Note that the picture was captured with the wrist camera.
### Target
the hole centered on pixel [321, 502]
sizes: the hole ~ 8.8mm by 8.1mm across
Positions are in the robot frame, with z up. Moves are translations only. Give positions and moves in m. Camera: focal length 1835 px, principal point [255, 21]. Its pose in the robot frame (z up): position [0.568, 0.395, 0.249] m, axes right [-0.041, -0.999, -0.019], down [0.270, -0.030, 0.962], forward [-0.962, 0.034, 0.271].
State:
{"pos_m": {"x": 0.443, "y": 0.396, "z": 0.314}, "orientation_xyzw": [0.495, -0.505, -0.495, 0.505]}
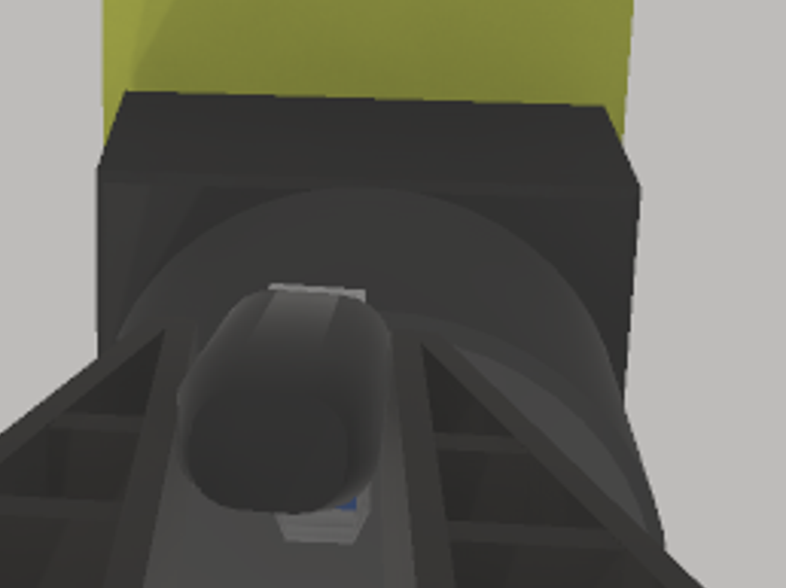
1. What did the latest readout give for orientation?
[0.495, -0.505, -0.495, 0.505]

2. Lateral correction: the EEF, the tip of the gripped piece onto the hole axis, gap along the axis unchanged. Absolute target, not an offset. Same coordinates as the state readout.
{"x": 0.443, "y": 0.395, "z": 0.333}
